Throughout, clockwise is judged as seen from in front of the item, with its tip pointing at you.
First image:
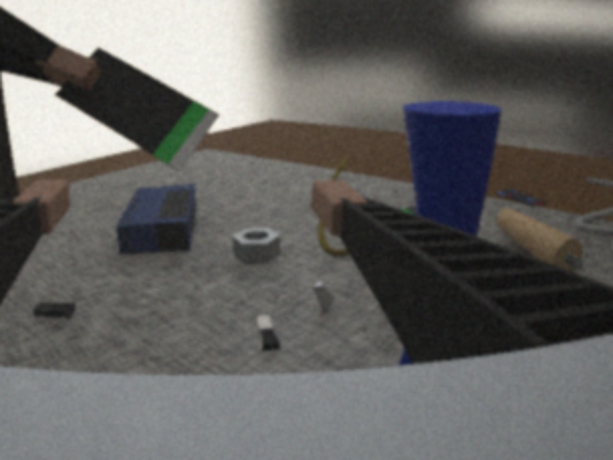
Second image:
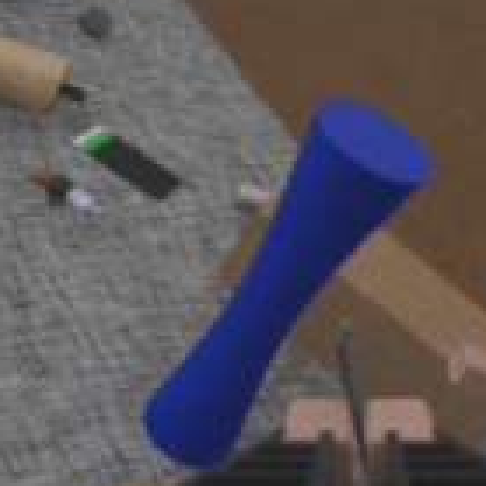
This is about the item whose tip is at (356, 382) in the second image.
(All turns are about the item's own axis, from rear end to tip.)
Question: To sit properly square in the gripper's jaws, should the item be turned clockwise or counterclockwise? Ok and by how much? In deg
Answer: 12° counterclockwise

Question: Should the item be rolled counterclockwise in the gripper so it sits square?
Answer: Yes
